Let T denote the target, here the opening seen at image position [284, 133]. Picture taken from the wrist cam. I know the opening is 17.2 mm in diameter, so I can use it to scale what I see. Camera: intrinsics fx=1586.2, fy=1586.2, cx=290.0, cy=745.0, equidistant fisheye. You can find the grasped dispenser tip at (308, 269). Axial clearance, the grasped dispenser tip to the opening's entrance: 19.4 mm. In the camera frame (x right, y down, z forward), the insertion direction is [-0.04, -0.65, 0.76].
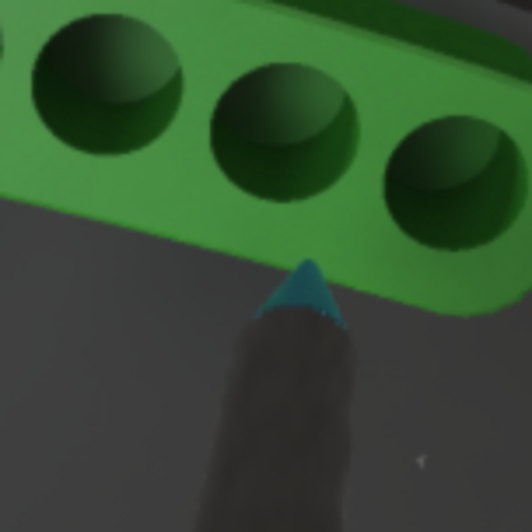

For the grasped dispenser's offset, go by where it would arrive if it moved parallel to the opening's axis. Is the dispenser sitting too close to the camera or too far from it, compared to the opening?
Too far
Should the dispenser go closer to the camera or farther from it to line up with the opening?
Closer
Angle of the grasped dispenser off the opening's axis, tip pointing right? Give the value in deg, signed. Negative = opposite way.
7
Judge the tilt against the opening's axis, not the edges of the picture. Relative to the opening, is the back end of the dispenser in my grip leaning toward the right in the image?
No
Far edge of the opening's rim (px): (294, 201)
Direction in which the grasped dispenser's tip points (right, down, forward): [0.07, -0.65, 0.75]
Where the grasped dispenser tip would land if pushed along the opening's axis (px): (299, 204)
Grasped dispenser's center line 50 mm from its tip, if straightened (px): (342, 520)
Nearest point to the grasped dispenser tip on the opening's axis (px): (292, 191)
